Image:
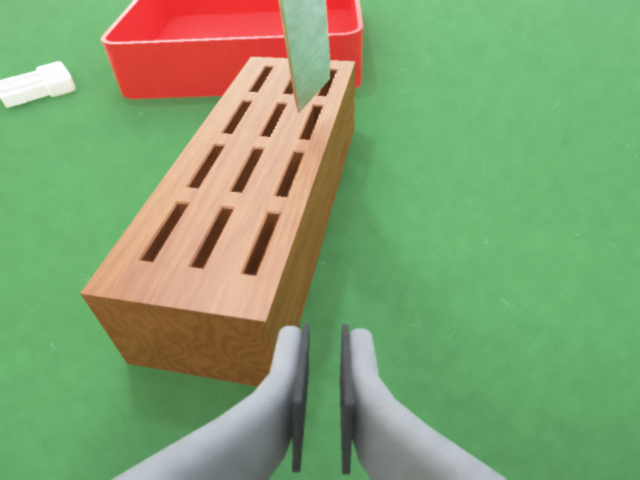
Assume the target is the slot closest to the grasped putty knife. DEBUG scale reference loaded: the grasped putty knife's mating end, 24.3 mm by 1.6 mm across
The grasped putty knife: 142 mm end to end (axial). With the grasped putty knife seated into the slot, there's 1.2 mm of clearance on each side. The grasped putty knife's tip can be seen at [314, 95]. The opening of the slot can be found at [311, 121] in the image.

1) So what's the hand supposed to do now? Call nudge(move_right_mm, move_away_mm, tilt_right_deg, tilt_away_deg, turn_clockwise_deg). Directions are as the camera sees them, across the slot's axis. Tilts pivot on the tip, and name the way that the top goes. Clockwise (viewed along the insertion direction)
nudge(-1.8, -1.9, 3, 10, -20)
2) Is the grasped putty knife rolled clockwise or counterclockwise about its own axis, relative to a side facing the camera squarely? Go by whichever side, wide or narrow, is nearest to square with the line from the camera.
clockwise
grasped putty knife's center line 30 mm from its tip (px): [306, 23]
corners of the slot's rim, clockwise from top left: [313, 104], [322, 105], [309, 139], [299, 138]
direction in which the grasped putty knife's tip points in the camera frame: [0.08, 0.56, 0.82]
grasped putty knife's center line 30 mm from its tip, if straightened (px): [310, 15]
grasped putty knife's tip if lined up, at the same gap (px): [310, 97]
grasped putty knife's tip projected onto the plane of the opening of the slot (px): [315, 118]
